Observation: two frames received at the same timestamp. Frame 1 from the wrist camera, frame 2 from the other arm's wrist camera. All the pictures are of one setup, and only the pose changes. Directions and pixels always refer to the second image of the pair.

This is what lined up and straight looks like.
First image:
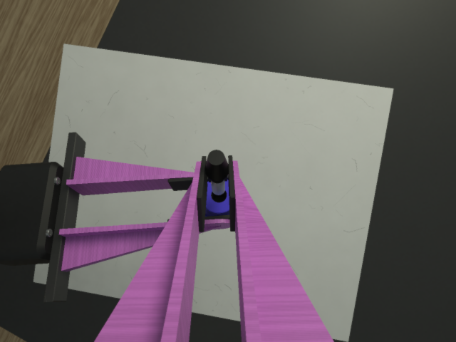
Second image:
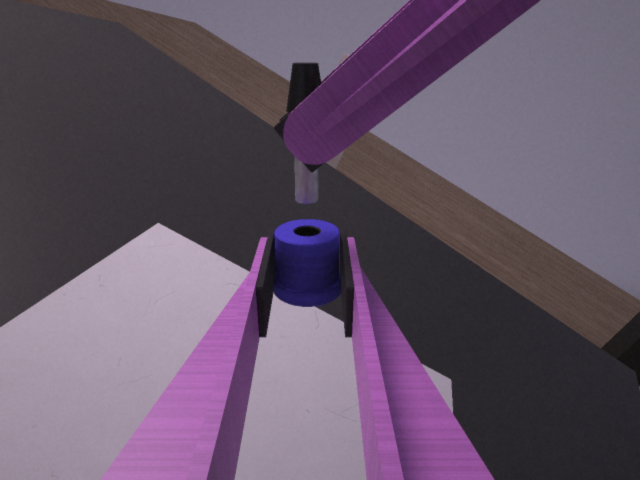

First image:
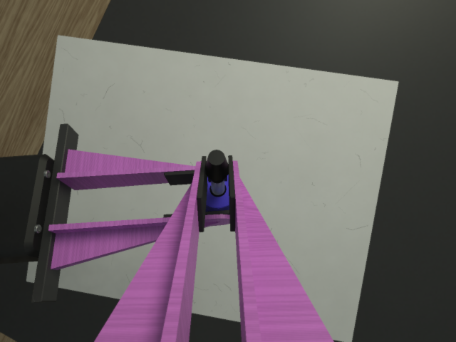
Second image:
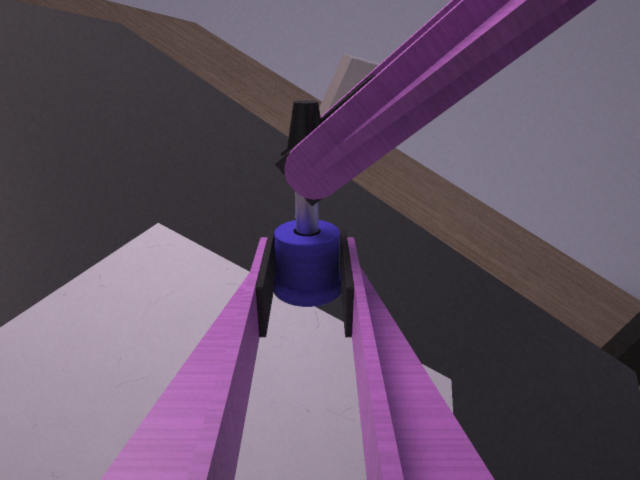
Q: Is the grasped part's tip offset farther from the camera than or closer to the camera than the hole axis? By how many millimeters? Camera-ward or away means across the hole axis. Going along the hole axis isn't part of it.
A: 0.1 mm farther
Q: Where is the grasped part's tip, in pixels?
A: (307, 230)
